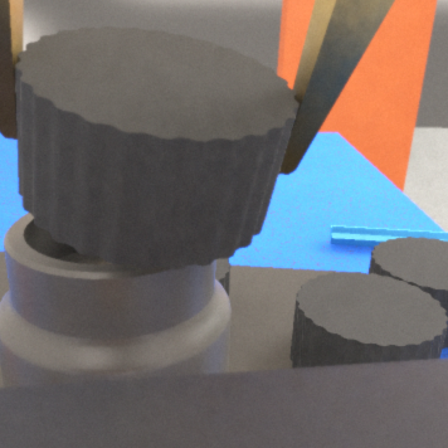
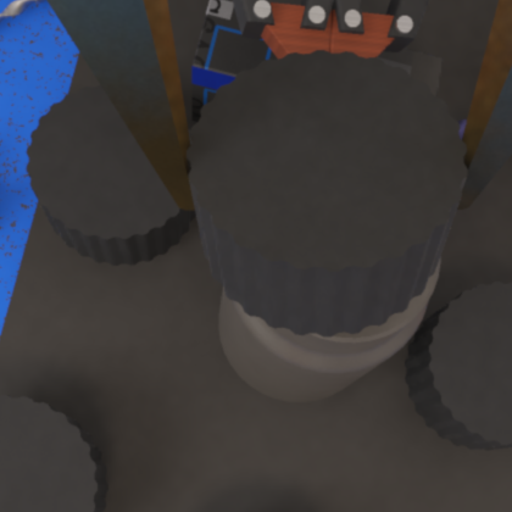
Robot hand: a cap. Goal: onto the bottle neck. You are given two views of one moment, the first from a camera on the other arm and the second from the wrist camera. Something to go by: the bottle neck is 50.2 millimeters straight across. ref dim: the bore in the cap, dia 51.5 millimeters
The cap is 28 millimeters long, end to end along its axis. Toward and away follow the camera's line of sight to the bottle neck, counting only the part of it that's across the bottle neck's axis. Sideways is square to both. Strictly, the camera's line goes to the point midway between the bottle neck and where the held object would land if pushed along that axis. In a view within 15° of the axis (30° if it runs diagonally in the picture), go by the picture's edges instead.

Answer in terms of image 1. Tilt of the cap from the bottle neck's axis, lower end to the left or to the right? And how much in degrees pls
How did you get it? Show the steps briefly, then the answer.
Lower end at x=146, y=190
20 mm back along its center line: x=156, y=111
If it were straight, that would be at x=144, y=103
The difference has a component of 11.3 px to the right
At about 4.63 px/mm, that's 11.3 / 4.63 = 2.4 mm
Its tail end leans asin(2.4 / 20) = 7° that way, so its lower end points to the left
Answer: left, 7°
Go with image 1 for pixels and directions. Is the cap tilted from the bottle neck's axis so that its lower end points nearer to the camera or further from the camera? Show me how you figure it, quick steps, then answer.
If it were straight, the cap would be seen about 71° from end-on
It's seen about 58° from end-on
Its tail end leans 71 - 58 = 13° nearer to the camera, so its lower end points further from the camera
Answer: further
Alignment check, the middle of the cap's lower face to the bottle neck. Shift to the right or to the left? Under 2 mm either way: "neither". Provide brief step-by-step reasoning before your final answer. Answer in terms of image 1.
Lower end at x=146, y=190, bottle neck at x=112, y=226
Gap along the axis ≈ 9.3 mm
Pushed straight on, it lands at x=146, y=226
Its miss has a component of 34.3 px to the right
Scale that way ≈ 4.19 px/mm
Offset = 34.3 / 4.19 = 8.2 mm
Answer: left
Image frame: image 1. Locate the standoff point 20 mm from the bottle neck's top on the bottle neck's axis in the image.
x=108, y=144
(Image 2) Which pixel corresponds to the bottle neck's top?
x=347, y=245
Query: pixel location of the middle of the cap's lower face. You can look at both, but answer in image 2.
x=321, y=229
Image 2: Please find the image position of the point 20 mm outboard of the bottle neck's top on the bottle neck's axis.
x=365, y=215
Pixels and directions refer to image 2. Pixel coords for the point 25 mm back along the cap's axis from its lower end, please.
x=326, y=161
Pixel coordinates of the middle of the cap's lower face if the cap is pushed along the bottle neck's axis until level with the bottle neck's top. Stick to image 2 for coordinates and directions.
x=315, y=243
